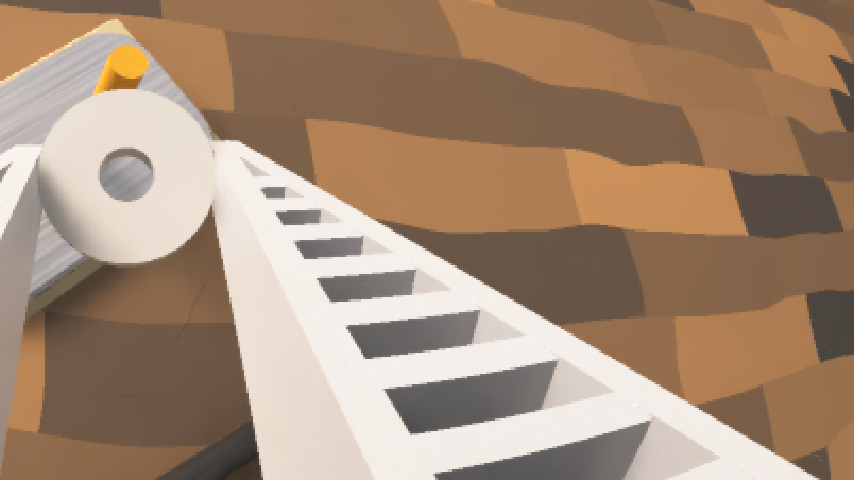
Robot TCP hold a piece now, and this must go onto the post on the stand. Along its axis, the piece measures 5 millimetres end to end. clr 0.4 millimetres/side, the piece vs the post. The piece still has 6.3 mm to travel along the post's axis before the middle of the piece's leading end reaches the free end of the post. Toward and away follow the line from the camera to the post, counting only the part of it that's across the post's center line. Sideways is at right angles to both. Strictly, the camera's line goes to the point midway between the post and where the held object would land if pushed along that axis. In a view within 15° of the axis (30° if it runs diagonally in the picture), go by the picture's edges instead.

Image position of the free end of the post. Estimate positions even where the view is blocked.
(129, 61)
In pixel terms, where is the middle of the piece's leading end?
(126, 181)
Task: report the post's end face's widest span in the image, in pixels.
40 px
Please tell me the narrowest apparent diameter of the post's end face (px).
33 px
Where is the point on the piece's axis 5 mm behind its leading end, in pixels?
(126, 174)
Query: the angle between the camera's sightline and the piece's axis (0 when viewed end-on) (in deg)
11°
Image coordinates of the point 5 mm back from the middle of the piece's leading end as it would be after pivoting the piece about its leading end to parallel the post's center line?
(135, 168)
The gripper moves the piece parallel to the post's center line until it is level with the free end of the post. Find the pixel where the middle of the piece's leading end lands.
(116, 197)
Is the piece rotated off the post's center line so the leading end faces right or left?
Right
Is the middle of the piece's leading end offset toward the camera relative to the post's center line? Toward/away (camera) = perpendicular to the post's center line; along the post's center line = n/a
Yes
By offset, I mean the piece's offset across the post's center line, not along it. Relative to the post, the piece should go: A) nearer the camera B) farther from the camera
B
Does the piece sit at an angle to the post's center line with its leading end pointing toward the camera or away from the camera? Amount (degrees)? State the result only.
Away, 16°
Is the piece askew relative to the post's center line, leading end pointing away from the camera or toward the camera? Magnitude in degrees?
Away, 16°
